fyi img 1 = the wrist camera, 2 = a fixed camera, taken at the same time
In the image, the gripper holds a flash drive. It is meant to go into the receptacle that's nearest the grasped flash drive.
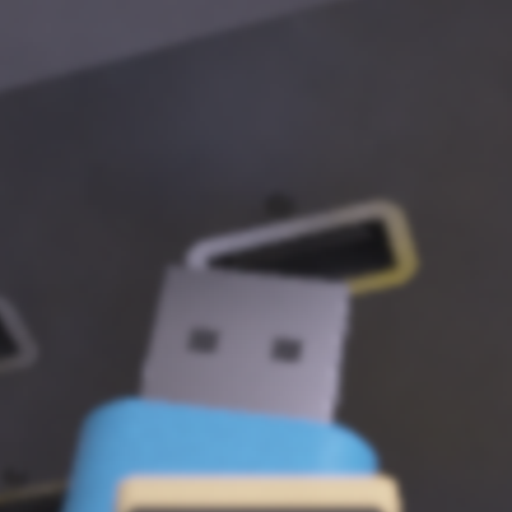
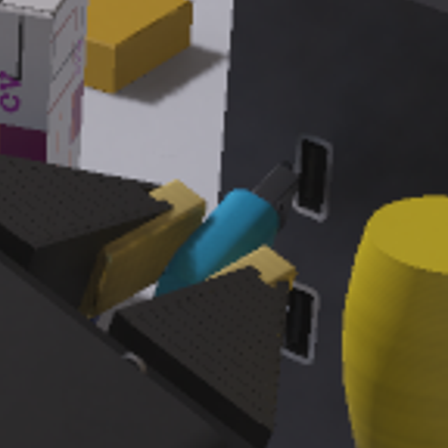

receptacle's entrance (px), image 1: (302, 262)
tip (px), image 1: (258, 293)
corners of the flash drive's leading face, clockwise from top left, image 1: (166, 262), (350, 282), (347, 323), (170, 303)
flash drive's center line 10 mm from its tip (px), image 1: (235, 422)
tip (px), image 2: (282, 194)
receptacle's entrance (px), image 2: (312, 176)
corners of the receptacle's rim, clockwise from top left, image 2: (302, 137), (328, 147), (321, 215), (296, 205)
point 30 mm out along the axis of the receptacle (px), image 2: (205, 235)
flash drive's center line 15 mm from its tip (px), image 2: (238, 241)
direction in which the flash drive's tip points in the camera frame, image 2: [0.46, -0.61, 0.65]
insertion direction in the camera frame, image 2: [0.56, -0.41, 0.72]
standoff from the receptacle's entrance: 4.8 mm
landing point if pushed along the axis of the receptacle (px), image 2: (299, 184)
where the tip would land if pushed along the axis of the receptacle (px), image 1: (257, 244)
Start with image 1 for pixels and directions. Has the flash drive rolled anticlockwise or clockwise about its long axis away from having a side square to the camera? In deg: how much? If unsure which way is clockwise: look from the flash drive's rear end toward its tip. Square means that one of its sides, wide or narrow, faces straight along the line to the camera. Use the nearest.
7 degrees anticlockwise
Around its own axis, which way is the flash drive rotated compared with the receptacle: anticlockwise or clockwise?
clockwise
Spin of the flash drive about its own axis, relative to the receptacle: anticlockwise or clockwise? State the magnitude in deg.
17 degrees clockwise
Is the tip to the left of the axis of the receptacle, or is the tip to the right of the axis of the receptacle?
left
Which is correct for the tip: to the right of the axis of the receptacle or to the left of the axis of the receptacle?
left
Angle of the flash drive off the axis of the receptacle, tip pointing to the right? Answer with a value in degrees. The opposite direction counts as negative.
+9
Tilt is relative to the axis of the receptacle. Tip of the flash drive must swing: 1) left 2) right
1
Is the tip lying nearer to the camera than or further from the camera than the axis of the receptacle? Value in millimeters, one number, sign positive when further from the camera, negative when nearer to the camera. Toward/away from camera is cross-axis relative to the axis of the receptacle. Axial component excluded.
-1.8
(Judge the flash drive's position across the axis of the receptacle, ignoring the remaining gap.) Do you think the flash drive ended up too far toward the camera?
Yes
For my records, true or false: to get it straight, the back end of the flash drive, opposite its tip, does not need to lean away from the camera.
True
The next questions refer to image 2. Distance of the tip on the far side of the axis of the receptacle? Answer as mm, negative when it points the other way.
+3.5
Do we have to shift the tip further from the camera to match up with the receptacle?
no
